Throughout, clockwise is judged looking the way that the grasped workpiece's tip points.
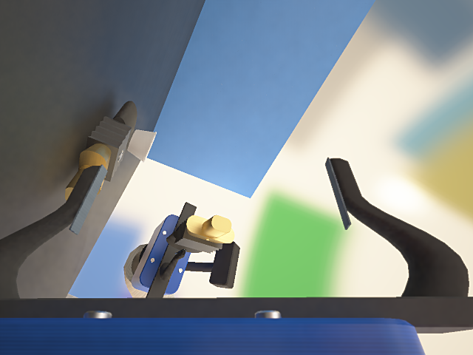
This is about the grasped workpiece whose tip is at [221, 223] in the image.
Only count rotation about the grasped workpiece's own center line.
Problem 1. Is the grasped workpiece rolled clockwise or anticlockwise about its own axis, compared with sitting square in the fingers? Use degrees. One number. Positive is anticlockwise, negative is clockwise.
-6
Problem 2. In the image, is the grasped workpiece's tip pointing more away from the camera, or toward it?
toward
